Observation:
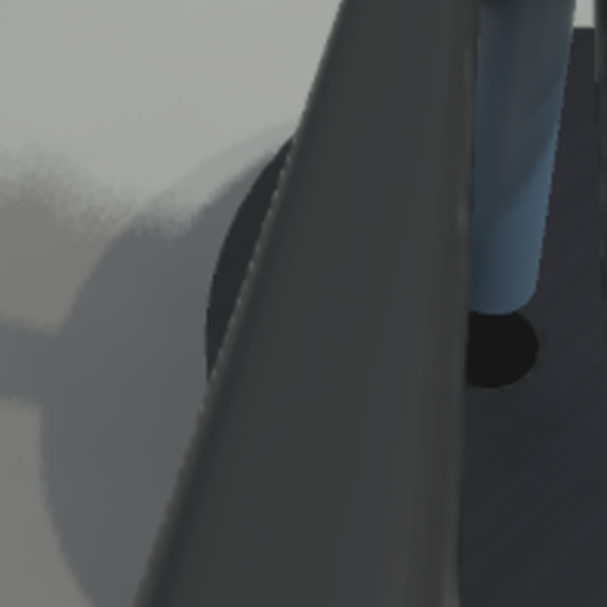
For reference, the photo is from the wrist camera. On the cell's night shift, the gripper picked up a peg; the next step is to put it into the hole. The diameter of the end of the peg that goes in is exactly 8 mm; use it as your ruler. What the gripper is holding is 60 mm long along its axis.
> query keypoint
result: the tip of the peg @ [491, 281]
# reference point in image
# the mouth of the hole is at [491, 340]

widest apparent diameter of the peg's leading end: 78 px
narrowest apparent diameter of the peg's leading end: 62 px
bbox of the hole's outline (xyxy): [443, 300, 538, 382]
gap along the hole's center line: 0.0091 m
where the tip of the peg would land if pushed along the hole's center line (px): [489, 342]
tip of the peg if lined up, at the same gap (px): [492, 279]
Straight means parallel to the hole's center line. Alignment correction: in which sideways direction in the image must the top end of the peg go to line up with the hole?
Left
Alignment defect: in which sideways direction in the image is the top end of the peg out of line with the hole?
Right
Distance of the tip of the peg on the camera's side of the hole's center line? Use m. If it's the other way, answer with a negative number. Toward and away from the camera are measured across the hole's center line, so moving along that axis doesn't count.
0.0002
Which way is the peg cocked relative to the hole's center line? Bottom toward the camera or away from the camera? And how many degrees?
toward, 2.8 deg
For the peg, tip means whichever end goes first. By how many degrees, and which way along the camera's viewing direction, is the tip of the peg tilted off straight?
2.8° toward the camera
